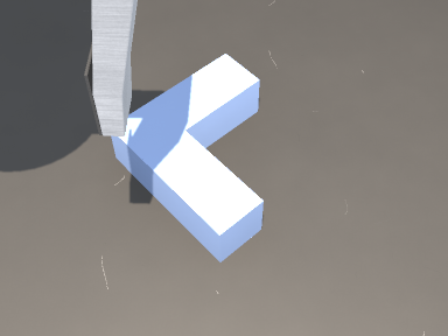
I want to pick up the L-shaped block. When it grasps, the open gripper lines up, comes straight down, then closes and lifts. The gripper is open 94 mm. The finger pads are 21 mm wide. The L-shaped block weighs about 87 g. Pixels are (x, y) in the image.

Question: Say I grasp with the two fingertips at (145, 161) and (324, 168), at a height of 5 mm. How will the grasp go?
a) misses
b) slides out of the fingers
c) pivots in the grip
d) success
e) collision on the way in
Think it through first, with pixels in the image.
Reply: Way in: a finger hits the L-shaped block at (136, 153).
Answer: e
